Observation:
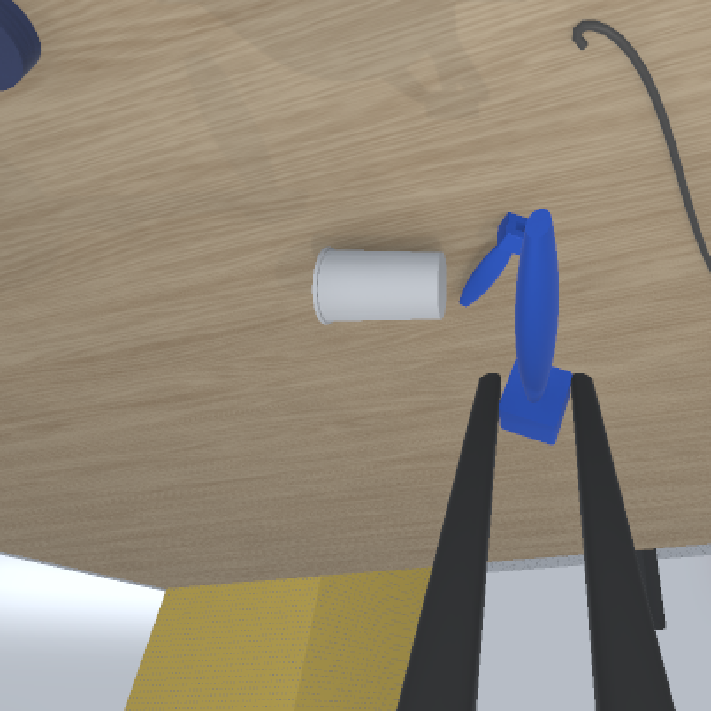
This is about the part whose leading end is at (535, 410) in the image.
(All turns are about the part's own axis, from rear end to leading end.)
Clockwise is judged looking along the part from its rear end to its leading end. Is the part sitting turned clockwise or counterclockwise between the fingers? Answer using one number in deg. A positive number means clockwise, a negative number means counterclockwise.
18.0
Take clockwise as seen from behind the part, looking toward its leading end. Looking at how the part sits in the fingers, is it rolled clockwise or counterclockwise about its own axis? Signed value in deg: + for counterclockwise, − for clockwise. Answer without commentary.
-18.0
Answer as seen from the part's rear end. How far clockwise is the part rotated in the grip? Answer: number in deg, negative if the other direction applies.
18.0
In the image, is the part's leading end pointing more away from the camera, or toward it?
Away
